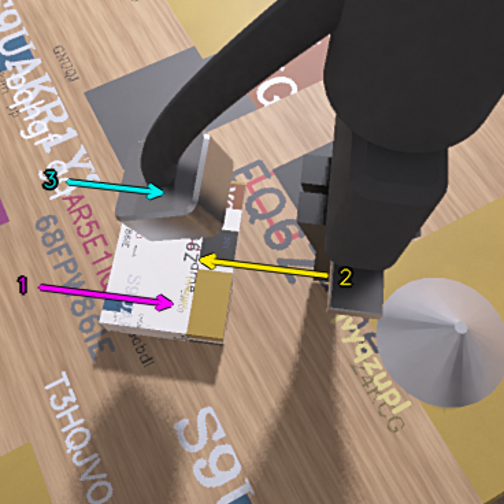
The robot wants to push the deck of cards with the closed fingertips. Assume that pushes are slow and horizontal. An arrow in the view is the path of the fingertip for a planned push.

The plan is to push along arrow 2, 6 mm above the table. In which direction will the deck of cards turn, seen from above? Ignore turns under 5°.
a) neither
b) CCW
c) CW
a
